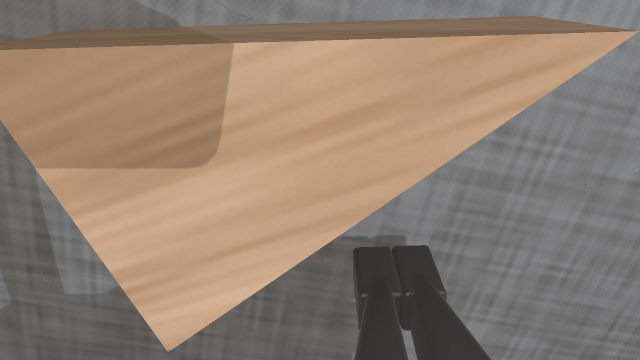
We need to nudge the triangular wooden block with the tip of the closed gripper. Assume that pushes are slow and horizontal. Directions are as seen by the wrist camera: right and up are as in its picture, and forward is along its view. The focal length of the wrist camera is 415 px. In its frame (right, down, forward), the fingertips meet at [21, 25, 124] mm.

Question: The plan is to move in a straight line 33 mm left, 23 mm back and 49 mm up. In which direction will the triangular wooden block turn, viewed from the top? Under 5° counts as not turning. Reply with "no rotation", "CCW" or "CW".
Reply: CCW

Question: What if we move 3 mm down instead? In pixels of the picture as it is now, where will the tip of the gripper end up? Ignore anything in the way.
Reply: [390, 272]

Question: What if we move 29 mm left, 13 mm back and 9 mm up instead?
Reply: [288, 239]

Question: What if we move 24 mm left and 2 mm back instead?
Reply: [311, 264]

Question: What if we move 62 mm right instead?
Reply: [597, 263]

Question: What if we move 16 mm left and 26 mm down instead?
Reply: [336, 349]
